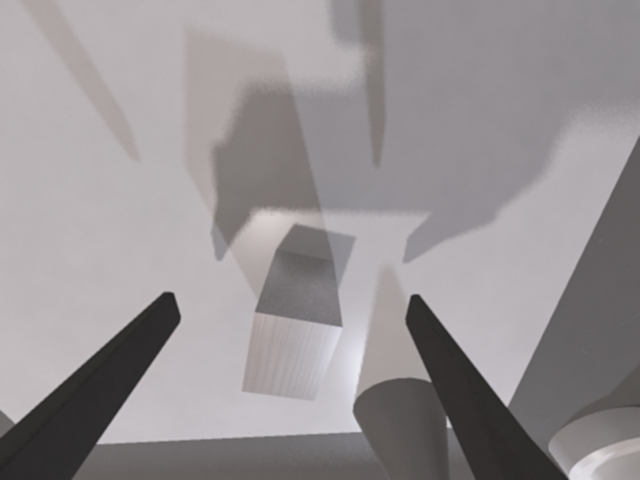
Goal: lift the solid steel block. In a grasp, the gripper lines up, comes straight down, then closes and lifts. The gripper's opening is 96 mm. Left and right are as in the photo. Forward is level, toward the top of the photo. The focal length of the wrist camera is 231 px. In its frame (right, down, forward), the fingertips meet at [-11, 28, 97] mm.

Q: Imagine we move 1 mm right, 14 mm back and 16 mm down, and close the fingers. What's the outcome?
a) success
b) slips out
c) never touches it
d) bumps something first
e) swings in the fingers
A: a

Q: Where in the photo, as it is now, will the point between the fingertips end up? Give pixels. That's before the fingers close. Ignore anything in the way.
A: [300, 306]
